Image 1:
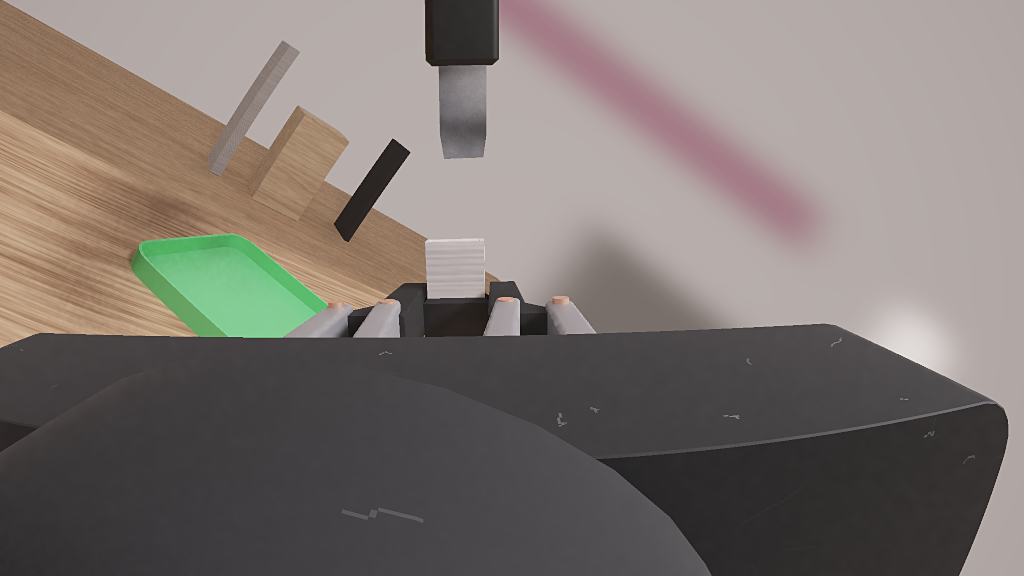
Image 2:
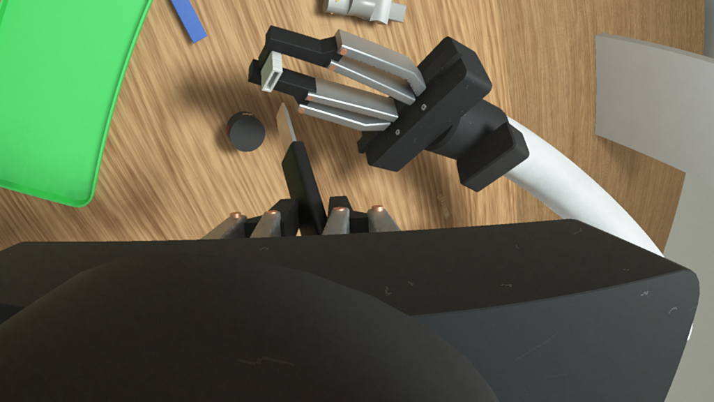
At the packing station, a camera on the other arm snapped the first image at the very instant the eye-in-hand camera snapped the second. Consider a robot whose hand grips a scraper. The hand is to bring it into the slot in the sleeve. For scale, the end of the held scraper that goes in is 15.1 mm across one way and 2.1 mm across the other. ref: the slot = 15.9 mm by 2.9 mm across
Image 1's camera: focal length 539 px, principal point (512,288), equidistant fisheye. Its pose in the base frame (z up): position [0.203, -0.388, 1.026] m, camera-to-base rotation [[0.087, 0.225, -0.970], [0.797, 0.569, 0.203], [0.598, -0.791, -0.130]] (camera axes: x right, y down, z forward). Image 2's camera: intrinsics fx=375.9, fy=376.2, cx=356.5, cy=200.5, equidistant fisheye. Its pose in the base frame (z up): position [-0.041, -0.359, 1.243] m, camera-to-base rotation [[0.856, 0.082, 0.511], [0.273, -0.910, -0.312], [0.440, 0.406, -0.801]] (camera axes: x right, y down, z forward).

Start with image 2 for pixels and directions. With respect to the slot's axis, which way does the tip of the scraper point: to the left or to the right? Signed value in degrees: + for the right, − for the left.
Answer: -8
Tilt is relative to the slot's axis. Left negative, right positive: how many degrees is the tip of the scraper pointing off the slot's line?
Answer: -8°
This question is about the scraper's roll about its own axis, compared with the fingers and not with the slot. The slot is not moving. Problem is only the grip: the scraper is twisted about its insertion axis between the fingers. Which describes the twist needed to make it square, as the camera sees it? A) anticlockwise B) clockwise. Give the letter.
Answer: A
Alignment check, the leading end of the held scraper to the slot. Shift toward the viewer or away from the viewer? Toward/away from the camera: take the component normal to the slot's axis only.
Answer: Away
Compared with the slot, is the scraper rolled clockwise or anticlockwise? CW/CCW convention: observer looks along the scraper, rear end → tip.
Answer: Anticlockwise
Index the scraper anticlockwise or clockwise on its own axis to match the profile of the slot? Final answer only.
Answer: Clockwise
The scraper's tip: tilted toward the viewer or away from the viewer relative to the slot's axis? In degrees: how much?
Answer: Toward, 4 degrees
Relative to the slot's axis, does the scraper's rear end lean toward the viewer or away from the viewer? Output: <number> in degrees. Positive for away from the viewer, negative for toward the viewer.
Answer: 4
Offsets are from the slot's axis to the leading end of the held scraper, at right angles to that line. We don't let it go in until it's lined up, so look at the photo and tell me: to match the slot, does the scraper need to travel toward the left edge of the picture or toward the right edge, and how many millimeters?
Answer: Toward the left edge, 3.7 mm
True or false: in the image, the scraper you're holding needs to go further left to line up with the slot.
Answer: True
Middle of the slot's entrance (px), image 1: (455,240)
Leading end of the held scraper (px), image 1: (463,157)
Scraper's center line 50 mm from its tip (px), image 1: (461,5)
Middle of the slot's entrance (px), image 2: (271,81)
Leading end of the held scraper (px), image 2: (279,109)
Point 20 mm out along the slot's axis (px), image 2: (273,103)
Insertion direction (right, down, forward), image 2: [-0.18, -0.88, 0.44]
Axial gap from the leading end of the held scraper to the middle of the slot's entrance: 27.5 mm
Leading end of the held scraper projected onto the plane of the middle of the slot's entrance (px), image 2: (277,78)
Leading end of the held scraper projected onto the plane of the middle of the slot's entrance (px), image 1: (465,240)
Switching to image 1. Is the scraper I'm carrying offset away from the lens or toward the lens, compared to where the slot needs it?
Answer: It's offset toward the lens.
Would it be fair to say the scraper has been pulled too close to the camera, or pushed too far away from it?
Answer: pulled
